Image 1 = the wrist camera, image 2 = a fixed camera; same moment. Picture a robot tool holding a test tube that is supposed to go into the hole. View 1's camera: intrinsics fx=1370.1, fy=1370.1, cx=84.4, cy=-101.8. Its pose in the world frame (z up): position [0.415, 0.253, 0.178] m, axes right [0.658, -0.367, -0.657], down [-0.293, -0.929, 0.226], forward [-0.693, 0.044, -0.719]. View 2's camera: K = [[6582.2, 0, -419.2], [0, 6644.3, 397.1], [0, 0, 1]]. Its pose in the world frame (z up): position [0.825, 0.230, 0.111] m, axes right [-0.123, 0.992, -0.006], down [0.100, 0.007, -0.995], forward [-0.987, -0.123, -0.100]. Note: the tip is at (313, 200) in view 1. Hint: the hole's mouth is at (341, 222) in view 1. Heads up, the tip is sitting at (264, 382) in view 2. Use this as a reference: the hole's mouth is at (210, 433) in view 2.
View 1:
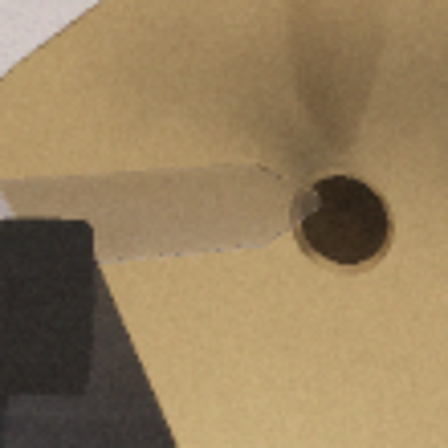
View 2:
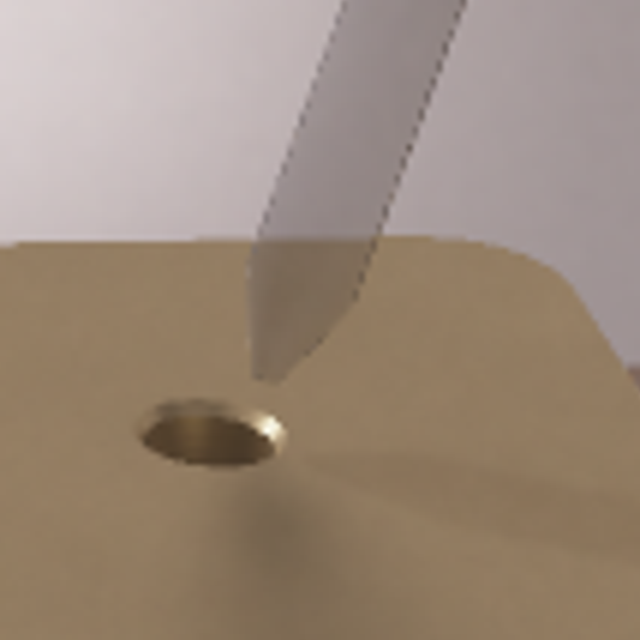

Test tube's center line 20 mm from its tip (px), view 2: (353, 139)
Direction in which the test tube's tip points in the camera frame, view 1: [0.87, 0.04, 0.50]
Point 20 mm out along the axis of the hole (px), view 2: (232, 194)
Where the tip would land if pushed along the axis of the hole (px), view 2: (259, 434)
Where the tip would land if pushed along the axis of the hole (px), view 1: (324, 190)
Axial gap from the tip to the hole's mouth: 4.4 mm
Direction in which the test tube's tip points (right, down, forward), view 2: [-0.35, 0.93, -0.08]

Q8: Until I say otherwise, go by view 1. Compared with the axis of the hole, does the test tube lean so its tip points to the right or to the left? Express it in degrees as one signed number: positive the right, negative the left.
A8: +34

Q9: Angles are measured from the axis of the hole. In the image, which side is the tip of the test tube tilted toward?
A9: Right

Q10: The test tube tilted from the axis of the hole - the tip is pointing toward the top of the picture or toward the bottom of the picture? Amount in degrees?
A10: Down, 3°

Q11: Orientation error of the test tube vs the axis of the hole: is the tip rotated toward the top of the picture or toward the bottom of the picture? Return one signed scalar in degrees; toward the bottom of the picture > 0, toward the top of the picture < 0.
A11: +3

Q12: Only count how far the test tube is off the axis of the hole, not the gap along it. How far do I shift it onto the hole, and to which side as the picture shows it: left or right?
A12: 1.9 mm to the right

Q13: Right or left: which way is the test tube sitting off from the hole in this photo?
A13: left
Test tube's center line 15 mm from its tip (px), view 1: (200, 209)

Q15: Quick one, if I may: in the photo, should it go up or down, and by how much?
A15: Down, 3.3 mm

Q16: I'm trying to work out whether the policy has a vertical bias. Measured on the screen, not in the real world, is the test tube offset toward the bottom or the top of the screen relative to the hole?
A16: Top
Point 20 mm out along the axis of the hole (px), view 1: (286, 272)

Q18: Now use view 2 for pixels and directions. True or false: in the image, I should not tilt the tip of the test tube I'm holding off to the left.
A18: True

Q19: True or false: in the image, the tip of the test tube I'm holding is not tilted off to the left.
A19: False

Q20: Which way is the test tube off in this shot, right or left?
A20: It's off to the right.
